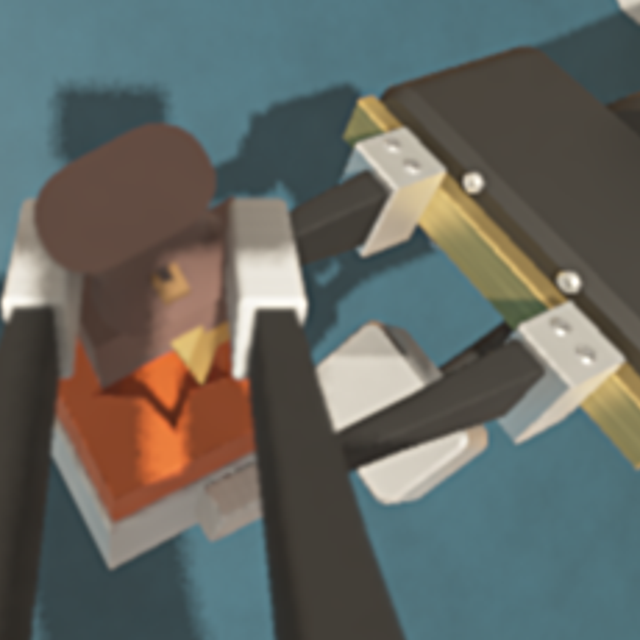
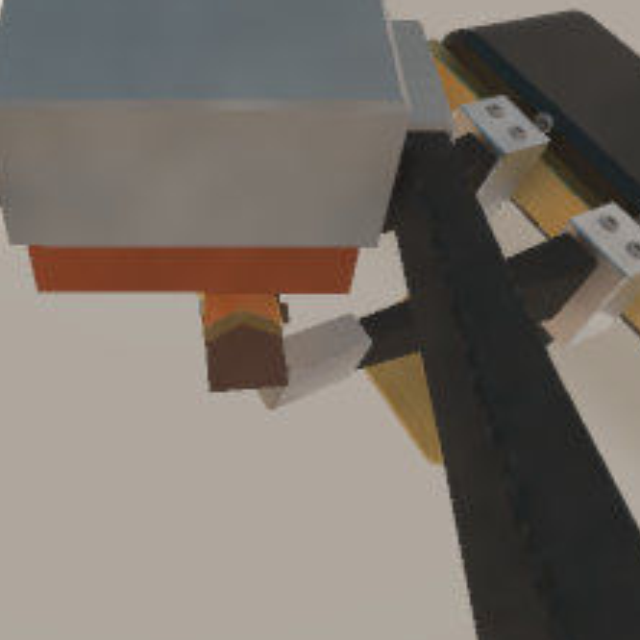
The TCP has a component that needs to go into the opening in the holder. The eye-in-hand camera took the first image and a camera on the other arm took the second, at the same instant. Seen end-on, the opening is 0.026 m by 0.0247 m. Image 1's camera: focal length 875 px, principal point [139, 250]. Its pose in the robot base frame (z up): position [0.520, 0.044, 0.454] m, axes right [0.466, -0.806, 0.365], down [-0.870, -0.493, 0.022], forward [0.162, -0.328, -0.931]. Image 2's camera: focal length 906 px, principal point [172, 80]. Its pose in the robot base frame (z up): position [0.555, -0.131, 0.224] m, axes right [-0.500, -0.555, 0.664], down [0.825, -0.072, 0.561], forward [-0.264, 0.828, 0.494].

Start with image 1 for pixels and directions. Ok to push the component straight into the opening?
No. Tilt the component's back end 13° to the right and 15° further from the camera, pivoting on its tip. Twist it 4° anticlockwise, as seen from its back end. Move the component 5 mm to the left and 5 mm further from the camera. Then push it straight in.
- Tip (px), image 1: [192, 322]
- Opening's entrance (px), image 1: [161, 363]
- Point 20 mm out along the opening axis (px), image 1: [167, 309]
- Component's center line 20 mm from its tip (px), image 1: [169, 281]
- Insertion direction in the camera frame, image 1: [-0.03, 0.58, 0.81]
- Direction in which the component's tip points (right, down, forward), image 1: [0.22, 0.38, 0.90]
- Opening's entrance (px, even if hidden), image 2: [192, 169]
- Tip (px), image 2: [236, 272]
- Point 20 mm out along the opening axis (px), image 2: [192, 249]
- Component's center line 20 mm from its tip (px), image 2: [239, 299]
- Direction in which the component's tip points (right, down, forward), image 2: [-0.09, -0.44, -0.90]
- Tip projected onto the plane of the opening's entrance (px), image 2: [242, 171]
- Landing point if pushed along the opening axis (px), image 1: [181, 392]
